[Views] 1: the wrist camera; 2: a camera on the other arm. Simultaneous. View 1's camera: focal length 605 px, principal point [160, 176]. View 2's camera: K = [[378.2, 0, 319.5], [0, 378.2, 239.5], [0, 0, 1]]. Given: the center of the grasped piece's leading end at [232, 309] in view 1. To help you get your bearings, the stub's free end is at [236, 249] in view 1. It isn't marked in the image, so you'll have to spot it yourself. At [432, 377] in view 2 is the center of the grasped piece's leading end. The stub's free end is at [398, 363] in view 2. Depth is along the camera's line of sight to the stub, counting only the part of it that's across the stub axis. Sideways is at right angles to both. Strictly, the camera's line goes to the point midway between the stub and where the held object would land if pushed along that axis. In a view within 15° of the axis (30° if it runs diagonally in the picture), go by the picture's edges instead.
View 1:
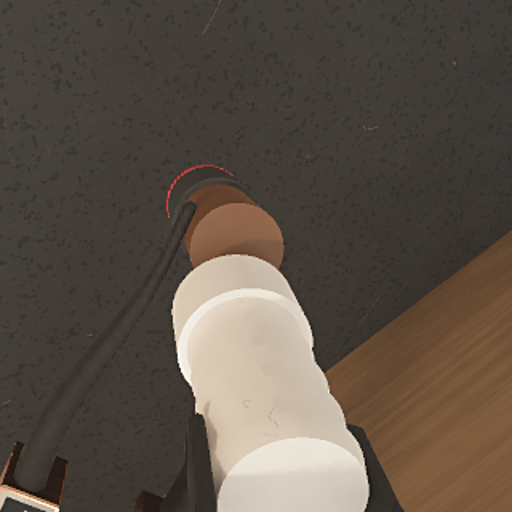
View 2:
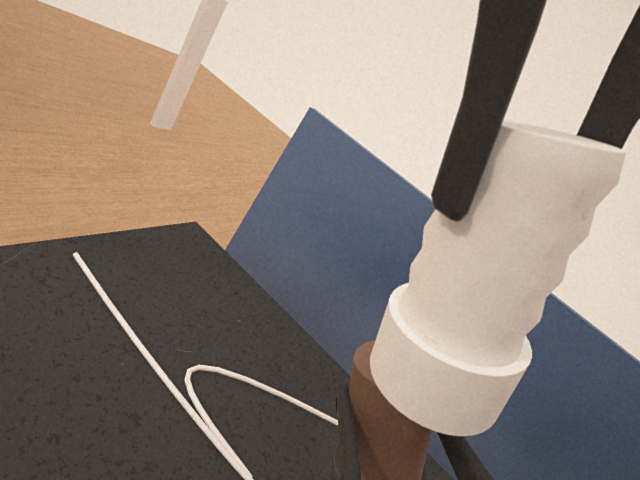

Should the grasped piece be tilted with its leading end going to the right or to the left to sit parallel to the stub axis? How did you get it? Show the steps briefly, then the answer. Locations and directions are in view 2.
Leading end at [432, 377]
50 mm back along its center line: [525, 169]
If it were straight, that would be at [479, 157]
The difference has a component of 43.8 px to the right
At about 5.94 px/mm, that's 43.8 / 5.94 = 7.4 mm
Its rear end leans asin(7.4 / 50) = 9° that way, so its leading end points to the left
So: Right
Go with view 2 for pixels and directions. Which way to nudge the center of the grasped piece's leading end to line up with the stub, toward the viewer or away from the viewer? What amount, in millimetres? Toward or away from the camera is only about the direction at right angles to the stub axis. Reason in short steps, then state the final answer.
View 2: leading end at [432, 377], stub at [398, 363]
View 1: leading end at [232, 309], stub at [236, 249]
Let g be the gap along the axis, d the offset away from view 2's camera, and s the offset to the right in view 2
s ≈ 8.6 mm
In view 2 it looks -1.1 mm out along the axis: 0.84 g + 0.54 d - 0.03 s = -1.1
In view 1 it looks -9.1 mm across the axis (right is positive): 0.99 d + 0.15 s = -9.1
Solving: g = 5.7 mm, d = -10.5 mm
So: Away, 10.5 mm
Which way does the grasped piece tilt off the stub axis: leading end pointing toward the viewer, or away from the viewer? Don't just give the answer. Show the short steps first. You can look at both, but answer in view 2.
If it were straight, the grasped piece would be seen about 57° from end-on
It's seen about 51° from end-on
Its rear end leans 57 - 51 = 6° toward the viewer, so its leading end points away from the viewer
So: Away
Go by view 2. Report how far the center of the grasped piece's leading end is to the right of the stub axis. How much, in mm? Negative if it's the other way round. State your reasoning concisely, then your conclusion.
Leading end at [432, 377], stub at [398, 363]
Gap along the axis ≈ 5.6 mm
Pushed straight on, it lands at [428, 398]
Its miss has a component of 36.1 px to the right
Scale that way ≈ 4.19 px/mm
Offset = 36.1 / 4.19 = 8.6 mm
So: 8.6
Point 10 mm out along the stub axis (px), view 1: [244, 260]
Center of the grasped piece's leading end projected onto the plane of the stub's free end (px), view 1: [229, 301]
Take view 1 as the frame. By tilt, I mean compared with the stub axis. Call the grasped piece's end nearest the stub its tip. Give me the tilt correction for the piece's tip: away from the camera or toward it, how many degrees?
Away from the camera, 10°
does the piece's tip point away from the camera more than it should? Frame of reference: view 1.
no
